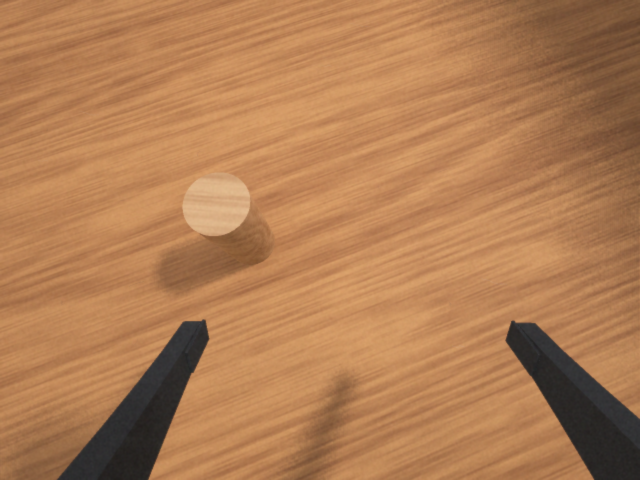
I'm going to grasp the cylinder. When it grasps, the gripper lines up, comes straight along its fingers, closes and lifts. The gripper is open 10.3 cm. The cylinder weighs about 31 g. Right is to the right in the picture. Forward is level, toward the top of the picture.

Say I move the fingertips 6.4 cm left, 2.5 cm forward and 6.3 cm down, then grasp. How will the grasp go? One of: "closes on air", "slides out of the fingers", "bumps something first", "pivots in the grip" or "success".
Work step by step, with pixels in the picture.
Open fingertips: (139, 280) and (322, 281)
Their height above the table: 2.7 cm
Way in: clear.
Between the pads: nothing. They close 1.4 cm to the side of it.
Answer: closes on air

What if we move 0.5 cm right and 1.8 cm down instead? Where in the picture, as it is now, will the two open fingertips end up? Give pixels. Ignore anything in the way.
(236, 328) and (496, 329)

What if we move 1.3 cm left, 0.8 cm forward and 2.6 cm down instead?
(200, 307) and (439, 308)
